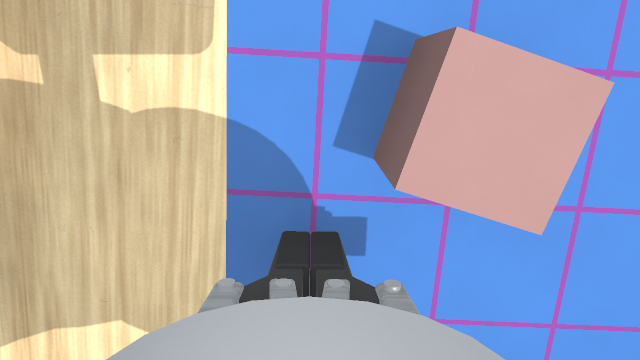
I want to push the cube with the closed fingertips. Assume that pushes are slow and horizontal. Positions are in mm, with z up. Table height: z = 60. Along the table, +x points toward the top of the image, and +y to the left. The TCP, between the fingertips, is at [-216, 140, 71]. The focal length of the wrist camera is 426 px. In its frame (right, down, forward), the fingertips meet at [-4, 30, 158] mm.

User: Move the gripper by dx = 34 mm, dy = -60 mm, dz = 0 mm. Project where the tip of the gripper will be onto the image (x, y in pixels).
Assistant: [479, 171]

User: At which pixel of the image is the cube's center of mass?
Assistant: [471, 126]

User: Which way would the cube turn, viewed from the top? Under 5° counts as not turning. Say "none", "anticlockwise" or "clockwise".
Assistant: anticlockwise
